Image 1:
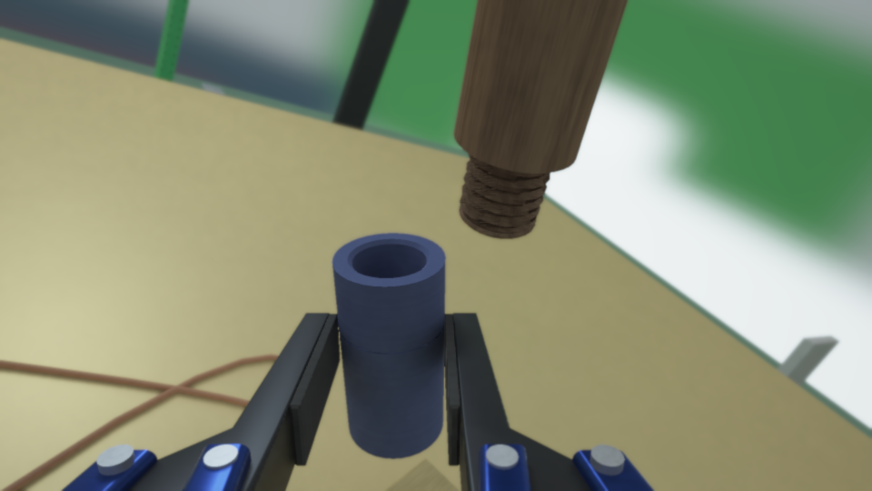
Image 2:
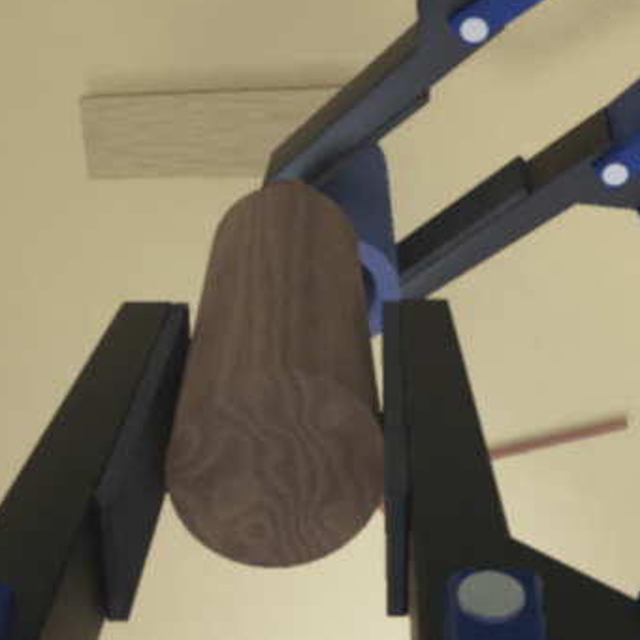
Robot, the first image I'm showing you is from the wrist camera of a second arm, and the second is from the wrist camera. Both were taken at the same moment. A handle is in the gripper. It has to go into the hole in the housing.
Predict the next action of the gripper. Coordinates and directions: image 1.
Swing the handle's rear end 8° left and 10° away from the camera, pivoting on its tip. Shift the handle 23.0 mm left and 11.8 mm away from the camera. Then push it straight in.
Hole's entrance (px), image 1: [389, 257]
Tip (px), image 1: [496, 217]
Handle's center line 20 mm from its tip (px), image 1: [519, 124]
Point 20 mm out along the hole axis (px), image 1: [385, 175]
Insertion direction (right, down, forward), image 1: [0.00, 0.89, 0.45]
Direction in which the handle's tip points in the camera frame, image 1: [-0.13, 0.79, 0.60]
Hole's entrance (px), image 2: [331, 294]
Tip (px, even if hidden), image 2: [286, 223]
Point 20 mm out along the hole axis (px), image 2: [331, 358]
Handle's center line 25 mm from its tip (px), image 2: [284, 273]
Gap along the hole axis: 15.5 mm
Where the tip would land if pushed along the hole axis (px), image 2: [289, 180]
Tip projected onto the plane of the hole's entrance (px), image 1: [492, 284]

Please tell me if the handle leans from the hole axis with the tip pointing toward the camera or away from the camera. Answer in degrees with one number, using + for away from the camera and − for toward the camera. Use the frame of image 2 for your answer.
13

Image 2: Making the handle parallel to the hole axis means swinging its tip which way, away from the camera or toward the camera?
Toward
